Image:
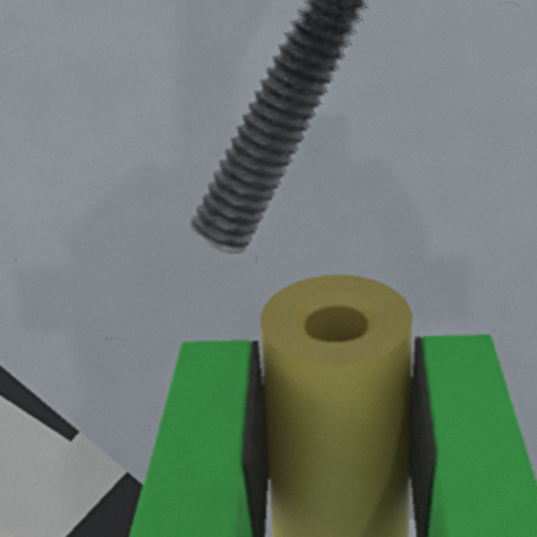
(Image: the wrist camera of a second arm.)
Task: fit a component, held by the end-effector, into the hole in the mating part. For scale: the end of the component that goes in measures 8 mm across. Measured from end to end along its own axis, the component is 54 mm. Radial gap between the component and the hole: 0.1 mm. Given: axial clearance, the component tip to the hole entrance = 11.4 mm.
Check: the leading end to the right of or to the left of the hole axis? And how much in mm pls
Left, 14.3 mm
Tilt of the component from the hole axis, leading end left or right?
Left
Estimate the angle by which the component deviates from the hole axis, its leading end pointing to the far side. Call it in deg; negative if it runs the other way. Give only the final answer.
-7
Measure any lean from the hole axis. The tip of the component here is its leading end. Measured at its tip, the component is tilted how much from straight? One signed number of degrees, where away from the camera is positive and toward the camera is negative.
-7°
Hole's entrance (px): [336, 315]
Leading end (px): [217, 237]
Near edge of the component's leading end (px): [217, 250]
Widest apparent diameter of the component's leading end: 63 px
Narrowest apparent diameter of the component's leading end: 23 px
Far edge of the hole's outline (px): [333, 297]
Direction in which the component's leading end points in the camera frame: [-0.46, 0.88, 0.12]
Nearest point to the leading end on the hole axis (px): [334, 235]
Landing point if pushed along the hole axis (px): [223, 317]
